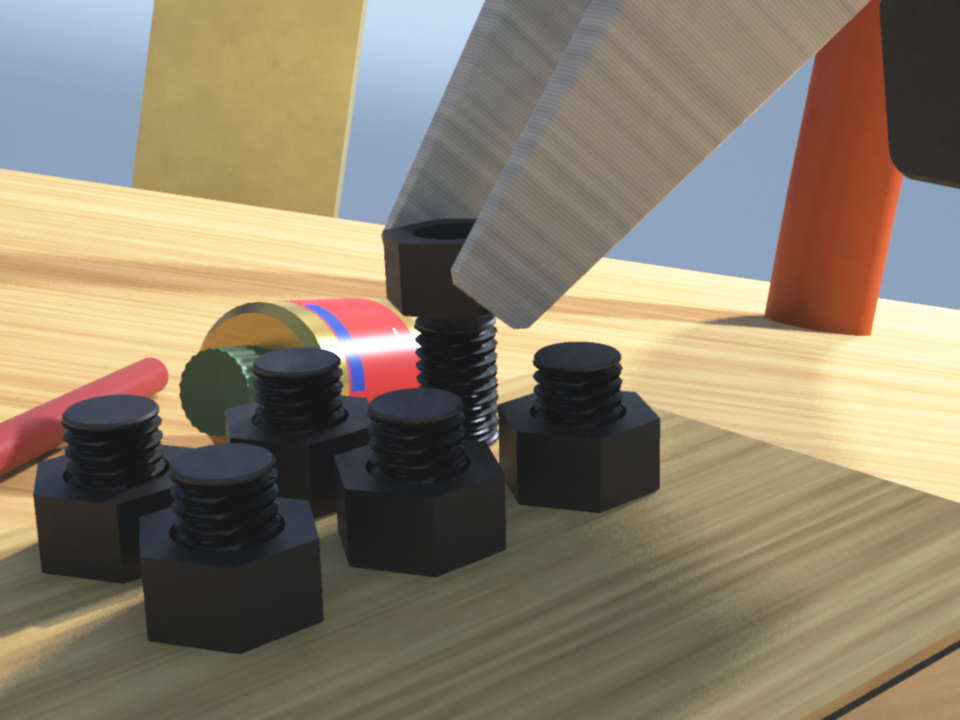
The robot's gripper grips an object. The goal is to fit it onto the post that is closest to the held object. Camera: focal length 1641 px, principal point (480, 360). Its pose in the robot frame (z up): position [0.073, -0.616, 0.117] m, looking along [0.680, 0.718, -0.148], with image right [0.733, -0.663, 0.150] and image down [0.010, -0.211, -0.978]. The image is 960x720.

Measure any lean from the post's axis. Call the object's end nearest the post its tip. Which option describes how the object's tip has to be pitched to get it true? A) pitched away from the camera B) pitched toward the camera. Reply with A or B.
A
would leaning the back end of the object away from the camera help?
no
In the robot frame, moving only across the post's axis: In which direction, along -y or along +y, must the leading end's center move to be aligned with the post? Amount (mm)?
0 mm
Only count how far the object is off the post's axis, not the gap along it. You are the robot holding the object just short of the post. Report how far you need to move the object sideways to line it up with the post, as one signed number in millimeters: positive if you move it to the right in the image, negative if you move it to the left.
-1 mm
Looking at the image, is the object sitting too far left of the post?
No
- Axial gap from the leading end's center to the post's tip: 2 mm
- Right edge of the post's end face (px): (496, 316)
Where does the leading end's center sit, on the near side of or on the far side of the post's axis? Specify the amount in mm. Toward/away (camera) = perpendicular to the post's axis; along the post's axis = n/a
0 mm
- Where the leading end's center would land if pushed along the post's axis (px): (461, 316)
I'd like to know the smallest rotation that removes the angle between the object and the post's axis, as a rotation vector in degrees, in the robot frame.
[3, -1, 1]
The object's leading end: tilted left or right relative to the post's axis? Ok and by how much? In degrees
Right, 1.1°
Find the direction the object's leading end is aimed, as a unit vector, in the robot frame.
[0.22, -0.05, -0.98]
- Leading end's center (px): (461, 302)
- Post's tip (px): (455, 317)
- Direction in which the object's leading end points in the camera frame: [0.04, 0.97, 0.26]
